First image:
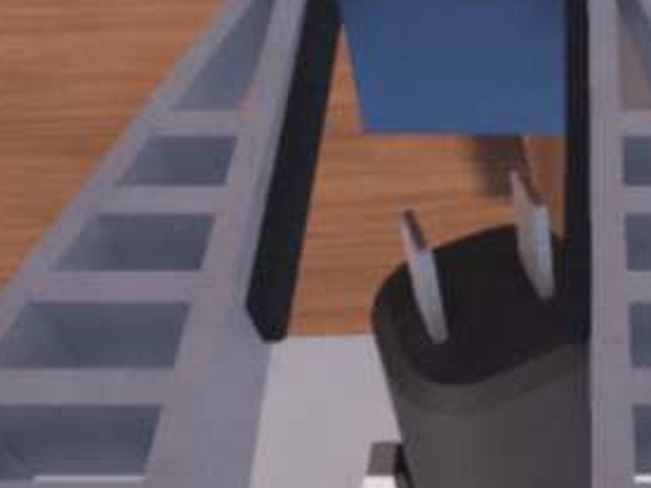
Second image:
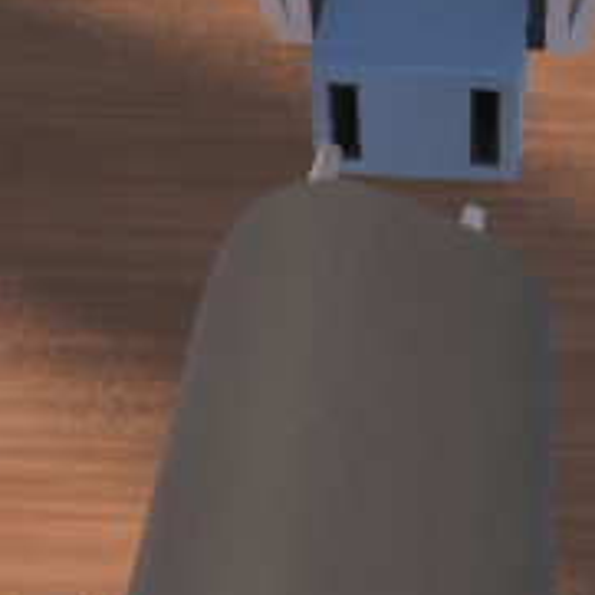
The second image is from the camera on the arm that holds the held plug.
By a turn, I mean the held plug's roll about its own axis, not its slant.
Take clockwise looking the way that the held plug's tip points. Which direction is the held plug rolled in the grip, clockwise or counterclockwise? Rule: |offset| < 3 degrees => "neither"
Clockwise

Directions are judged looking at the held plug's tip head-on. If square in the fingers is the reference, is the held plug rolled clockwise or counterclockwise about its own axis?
Counterclockwise

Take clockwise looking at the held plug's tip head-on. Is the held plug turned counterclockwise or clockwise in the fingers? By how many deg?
24 degrees counterclockwise

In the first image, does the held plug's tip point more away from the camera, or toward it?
Toward

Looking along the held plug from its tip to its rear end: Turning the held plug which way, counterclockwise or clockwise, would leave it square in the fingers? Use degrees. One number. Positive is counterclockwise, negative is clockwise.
-24
